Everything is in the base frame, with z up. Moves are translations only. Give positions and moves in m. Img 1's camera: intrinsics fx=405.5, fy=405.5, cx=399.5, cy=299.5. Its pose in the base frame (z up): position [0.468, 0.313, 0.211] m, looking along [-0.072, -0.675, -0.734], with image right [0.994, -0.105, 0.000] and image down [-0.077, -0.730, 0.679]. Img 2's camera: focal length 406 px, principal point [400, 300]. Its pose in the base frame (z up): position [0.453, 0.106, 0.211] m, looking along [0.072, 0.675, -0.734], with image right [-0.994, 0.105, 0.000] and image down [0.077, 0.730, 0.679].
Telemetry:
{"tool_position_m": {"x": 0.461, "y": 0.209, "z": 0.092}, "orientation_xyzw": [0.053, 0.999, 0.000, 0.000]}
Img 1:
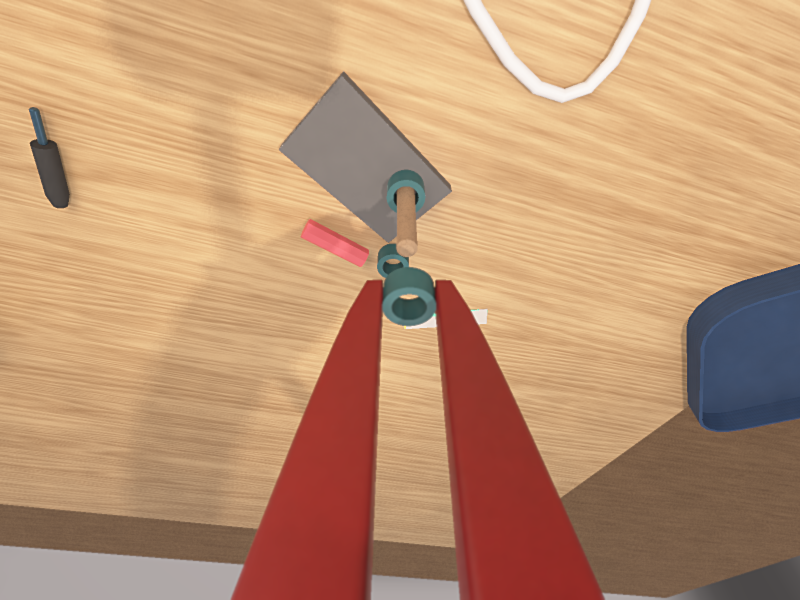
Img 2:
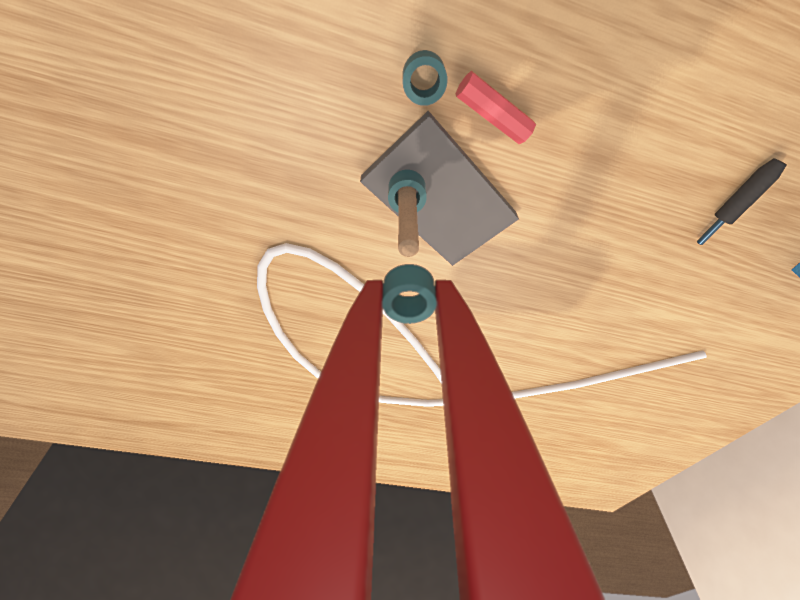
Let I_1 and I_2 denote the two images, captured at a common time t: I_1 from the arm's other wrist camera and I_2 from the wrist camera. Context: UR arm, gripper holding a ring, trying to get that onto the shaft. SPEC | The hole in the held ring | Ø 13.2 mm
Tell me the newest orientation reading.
[0.053, 0.999, 0.000, 0.000]
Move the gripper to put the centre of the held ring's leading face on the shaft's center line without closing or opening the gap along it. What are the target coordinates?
{"x": 0.461, "y": 0.210, "z": 0.092}
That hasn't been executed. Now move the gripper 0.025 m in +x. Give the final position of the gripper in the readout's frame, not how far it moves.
{"x": 0.486, "y": 0.209, "z": 0.092}
